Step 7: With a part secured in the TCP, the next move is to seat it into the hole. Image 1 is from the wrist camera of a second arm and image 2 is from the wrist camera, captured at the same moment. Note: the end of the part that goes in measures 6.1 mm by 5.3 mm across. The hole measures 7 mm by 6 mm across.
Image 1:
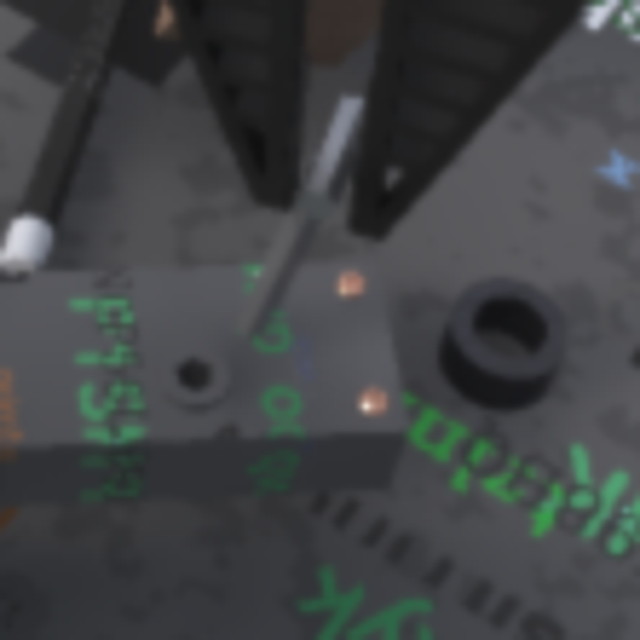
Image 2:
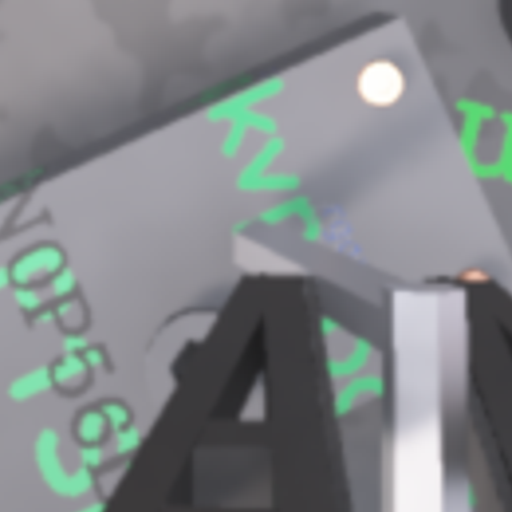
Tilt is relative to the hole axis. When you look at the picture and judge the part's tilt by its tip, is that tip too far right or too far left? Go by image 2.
The tip is too far left.
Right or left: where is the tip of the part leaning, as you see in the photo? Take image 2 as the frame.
left
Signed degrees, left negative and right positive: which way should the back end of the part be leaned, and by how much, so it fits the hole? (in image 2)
-9°
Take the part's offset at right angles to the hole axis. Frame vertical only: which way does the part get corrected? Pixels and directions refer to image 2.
Toward the bottom
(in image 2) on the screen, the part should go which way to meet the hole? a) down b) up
a
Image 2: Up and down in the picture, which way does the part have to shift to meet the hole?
Down
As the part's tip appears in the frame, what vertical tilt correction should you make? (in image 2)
Tip tilted up
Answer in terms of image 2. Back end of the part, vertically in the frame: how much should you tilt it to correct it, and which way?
4°, down
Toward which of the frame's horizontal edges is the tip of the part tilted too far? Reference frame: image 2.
Toward the bottom edge
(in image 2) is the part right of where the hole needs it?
yes
